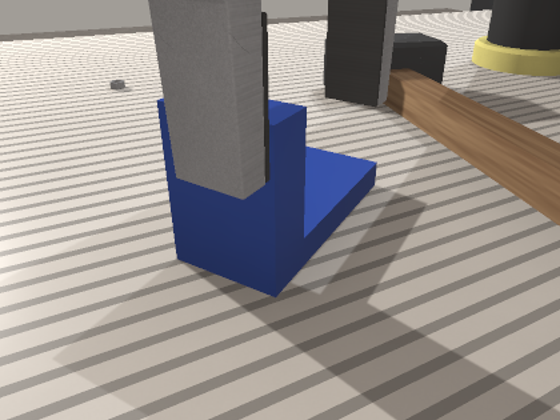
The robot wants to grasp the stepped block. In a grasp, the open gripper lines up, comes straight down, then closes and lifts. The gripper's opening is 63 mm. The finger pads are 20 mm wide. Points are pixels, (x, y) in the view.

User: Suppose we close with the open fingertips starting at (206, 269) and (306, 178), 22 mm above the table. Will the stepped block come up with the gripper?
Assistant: Yes
